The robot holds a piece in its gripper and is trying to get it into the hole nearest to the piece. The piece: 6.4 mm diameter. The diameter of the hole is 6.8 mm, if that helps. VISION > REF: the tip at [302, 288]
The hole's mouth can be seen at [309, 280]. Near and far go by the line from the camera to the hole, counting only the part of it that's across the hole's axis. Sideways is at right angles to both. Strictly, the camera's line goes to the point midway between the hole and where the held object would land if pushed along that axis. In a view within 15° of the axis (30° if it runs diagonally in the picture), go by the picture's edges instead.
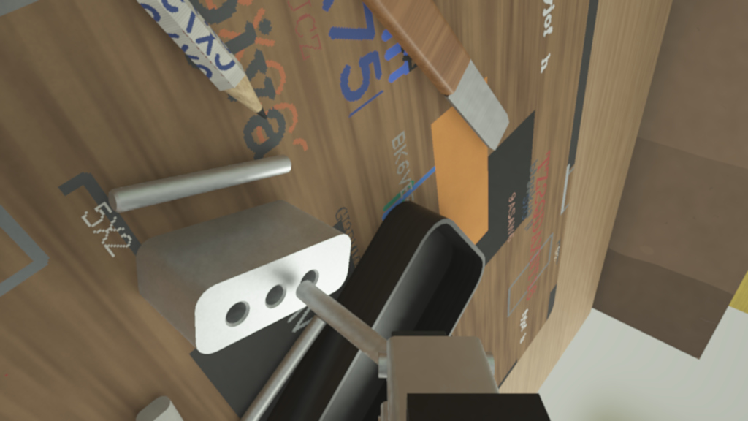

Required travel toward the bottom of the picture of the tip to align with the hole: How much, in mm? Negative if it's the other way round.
-3.2

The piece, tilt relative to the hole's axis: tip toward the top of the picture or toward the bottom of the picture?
up

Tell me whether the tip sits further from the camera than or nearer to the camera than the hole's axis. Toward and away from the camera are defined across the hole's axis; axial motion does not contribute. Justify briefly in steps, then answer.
Tip at [302, 288], hole at [309, 280]
Gap along the axis ≈ 1.9 mm
Pushed straight in, it lands at [298, 285]
Its miss has a component of 6.3 px nearer to the camera
Scale that way ≈ 1.89 px/mm
Offset = 6.3 / 1.89 = 3.3 mm
Answer: nearer

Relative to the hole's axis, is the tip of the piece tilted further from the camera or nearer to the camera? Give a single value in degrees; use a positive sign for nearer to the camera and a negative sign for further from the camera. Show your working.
If it were straight, the piece would be seen about 54° from end-on
It's seen about 49° from end-on
Its rear end leans 54 - 49 = 5° nearer to the camera, so its tip points further from the camera
Answer: -5
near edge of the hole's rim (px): [304, 277]
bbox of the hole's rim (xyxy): [301, 271, 317, 290]
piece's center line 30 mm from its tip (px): [367, 340]
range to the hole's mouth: 16.3 cm
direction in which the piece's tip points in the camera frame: [-0.68, -0.37, 0.64]
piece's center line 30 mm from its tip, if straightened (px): [374, 338]
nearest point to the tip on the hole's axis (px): [313, 283]
